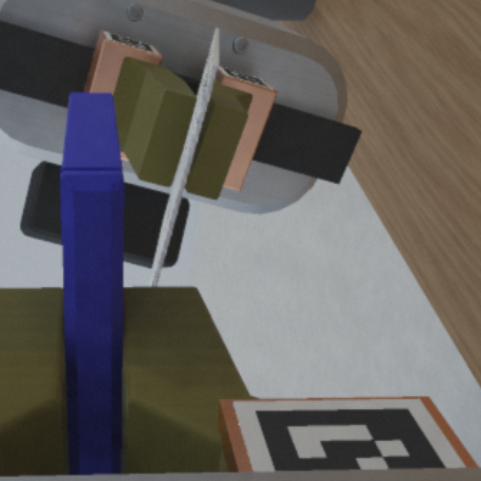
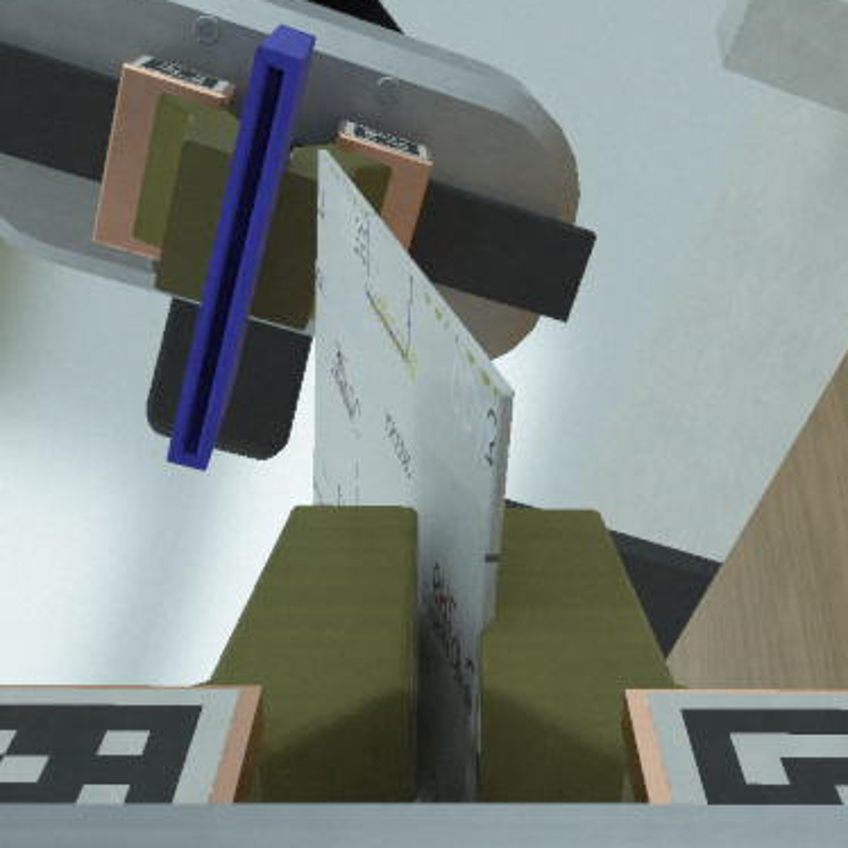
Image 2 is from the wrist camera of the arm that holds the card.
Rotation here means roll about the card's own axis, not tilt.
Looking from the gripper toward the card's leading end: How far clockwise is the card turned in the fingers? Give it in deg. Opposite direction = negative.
3

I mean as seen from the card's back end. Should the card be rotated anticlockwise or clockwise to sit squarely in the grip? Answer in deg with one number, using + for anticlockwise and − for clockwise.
3
